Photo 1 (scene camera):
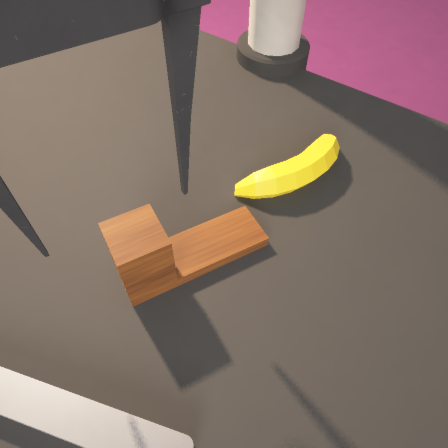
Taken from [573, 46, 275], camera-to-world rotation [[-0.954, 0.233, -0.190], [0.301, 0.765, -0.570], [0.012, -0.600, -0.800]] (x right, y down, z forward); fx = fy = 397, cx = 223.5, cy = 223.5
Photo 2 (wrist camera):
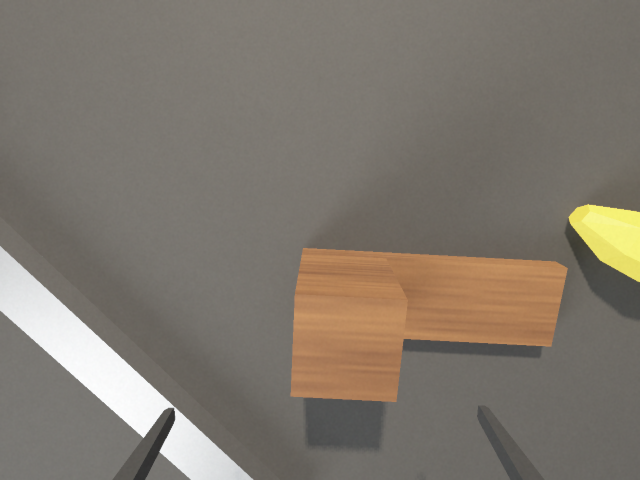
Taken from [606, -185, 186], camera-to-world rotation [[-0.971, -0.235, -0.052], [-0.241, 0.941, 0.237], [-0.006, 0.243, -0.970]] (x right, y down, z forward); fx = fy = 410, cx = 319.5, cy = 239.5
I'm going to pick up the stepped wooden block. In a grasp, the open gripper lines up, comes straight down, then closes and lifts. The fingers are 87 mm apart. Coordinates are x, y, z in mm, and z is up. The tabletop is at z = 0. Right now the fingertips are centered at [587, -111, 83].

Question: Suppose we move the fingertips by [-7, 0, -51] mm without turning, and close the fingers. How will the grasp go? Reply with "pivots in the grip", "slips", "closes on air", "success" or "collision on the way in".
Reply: success

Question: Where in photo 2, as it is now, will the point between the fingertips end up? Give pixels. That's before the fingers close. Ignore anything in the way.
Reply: [340, 334]
